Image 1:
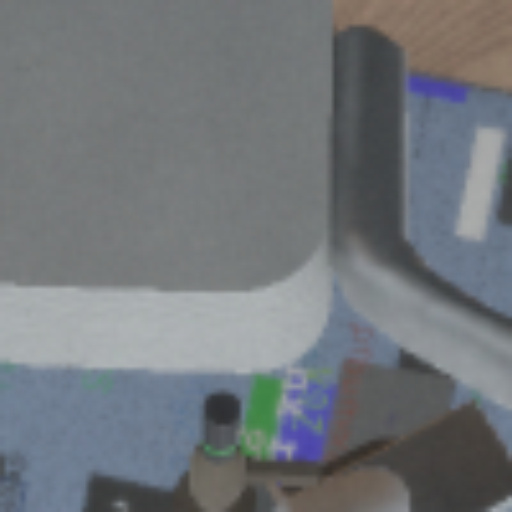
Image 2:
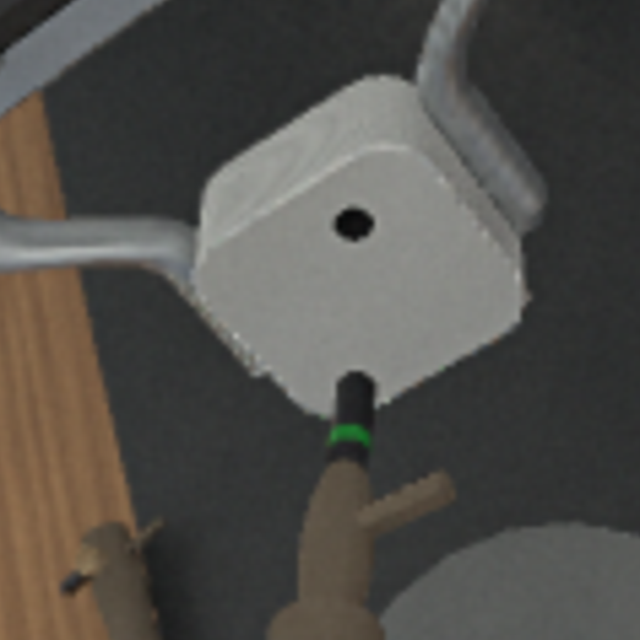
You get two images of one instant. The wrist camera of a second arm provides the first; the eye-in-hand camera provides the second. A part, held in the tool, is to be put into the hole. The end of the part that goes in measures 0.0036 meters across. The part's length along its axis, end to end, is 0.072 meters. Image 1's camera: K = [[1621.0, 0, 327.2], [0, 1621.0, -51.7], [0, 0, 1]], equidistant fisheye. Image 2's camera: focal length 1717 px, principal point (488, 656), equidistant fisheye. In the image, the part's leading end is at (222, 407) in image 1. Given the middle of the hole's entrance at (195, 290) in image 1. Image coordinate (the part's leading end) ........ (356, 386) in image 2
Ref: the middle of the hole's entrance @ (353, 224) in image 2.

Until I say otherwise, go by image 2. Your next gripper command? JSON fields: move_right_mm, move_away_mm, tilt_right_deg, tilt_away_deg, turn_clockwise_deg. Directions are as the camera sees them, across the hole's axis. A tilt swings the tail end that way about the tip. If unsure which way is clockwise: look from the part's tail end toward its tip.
{"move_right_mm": -0.1, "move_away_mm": 0.0, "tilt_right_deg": 5, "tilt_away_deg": -3, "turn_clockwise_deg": 0}
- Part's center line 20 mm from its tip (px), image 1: (217, 470)
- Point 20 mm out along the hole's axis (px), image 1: (214, 378)
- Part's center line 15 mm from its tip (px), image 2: (343, 499)
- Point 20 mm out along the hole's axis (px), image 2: (354, 334)
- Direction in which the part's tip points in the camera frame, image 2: [0.02, -0.75, 0.67]
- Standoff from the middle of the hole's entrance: 28.1 mm
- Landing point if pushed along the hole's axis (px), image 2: (354, 224)
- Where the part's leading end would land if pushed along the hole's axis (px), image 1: (196, 290)
